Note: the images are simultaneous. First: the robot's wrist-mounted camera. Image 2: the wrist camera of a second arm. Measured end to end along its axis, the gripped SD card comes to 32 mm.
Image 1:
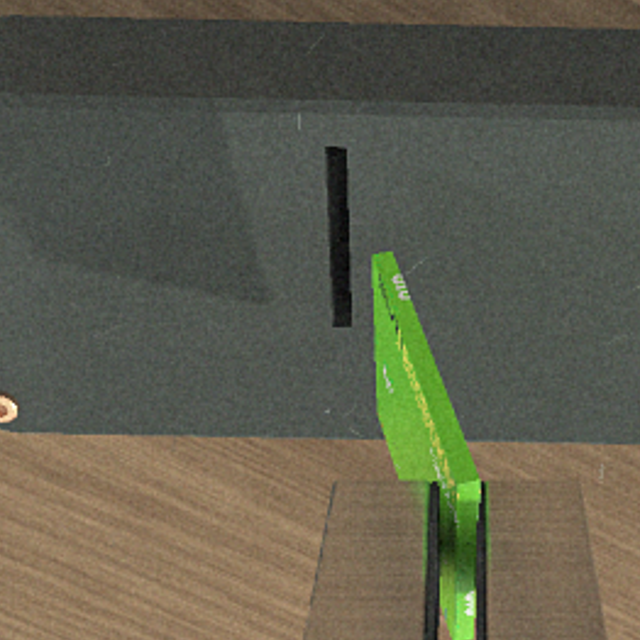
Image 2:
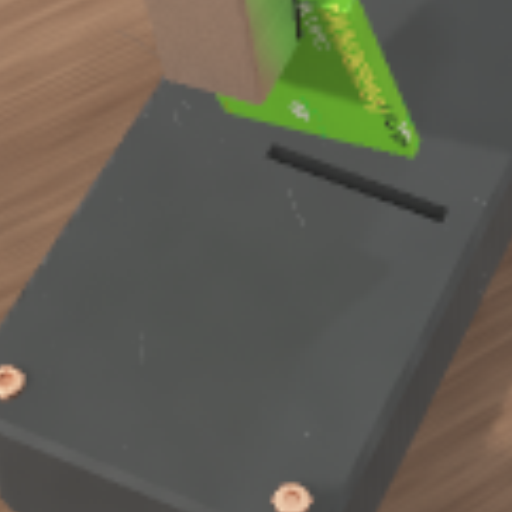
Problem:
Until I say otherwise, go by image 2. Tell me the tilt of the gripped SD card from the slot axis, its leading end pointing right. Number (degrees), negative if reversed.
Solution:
+15

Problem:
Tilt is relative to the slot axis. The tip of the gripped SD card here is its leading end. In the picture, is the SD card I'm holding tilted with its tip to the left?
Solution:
No

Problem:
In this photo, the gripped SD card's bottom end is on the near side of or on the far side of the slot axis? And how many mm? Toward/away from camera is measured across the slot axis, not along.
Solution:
Near side, 4.7 mm

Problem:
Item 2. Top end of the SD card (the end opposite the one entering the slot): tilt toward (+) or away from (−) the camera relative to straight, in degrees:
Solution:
12°

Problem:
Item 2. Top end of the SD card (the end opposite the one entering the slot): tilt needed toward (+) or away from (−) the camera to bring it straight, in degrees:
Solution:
-12°

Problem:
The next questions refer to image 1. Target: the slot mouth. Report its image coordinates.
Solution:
(339, 241)

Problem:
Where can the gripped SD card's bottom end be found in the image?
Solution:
(383, 336)

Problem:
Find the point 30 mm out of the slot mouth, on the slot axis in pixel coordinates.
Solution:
(315, 393)

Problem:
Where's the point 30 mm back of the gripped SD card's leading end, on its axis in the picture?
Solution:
(460, 551)

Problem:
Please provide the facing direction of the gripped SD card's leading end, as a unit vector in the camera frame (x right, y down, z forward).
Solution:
[-0.28, -0.67, 0.69]

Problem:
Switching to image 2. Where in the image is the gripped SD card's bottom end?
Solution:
(322, 127)

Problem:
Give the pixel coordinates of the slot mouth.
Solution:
(356, 182)

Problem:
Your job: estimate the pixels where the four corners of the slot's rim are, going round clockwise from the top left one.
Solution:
(272, 143), (449, 208), (441, 222), (264, 156)

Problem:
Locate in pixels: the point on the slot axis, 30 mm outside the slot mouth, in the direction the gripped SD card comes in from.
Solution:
(366, 15)

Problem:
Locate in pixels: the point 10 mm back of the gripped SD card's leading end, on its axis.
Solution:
(299, 86)

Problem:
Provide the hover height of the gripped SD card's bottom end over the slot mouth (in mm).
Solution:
16.2 mm

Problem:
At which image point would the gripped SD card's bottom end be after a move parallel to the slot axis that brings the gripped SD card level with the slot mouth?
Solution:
(319, 211)

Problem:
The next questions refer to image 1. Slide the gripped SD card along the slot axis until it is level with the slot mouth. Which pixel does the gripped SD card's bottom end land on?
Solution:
(391, 258)
